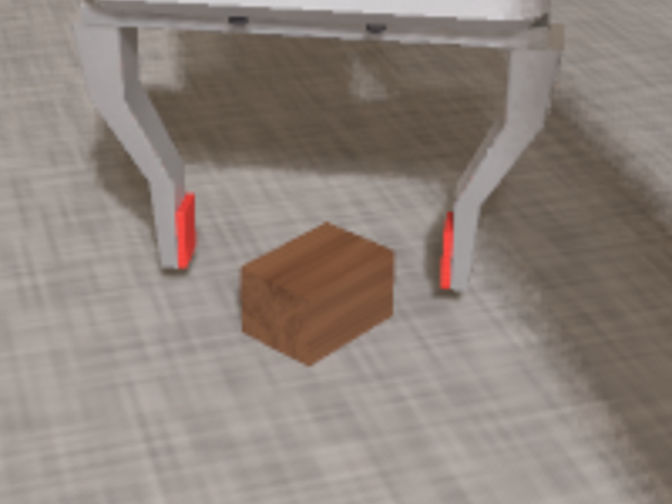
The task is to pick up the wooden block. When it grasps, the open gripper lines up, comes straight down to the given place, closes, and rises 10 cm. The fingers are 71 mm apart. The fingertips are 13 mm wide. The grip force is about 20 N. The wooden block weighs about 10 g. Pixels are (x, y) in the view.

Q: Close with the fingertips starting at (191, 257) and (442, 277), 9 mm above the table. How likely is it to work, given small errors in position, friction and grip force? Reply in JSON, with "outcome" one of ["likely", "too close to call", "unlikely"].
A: {"outcome": "unlikely"}
